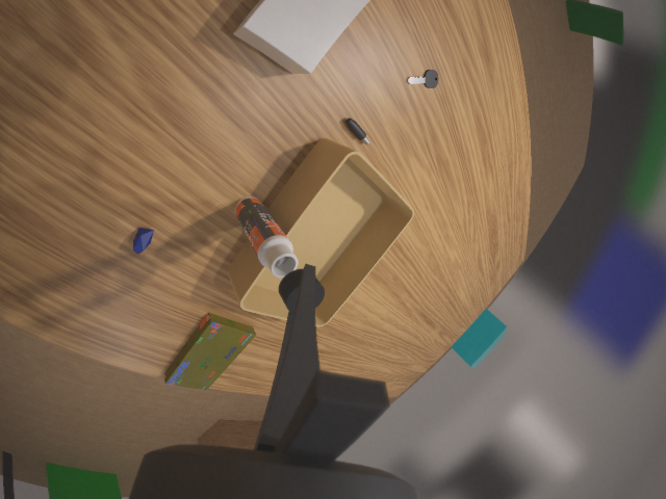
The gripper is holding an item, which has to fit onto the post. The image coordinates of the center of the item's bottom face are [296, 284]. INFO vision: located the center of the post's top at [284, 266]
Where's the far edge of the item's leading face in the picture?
[304, 295]
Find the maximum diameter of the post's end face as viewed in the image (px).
30 px
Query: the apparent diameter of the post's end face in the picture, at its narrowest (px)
22 px
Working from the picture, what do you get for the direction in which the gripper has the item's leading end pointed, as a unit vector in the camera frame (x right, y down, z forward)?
[-0.48, -0.52, 0.71]
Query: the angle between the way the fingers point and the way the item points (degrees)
29 degrees
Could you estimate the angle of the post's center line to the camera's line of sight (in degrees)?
43 degrees
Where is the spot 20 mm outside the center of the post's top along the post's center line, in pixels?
[297, 284]
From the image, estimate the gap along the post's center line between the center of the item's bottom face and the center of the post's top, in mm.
21.0 mm
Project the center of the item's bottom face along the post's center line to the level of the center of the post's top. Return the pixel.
[283, 265]
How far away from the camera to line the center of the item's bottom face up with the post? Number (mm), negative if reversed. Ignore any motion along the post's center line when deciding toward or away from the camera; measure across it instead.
1.3
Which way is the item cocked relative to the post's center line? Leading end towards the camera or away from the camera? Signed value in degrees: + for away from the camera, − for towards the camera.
2
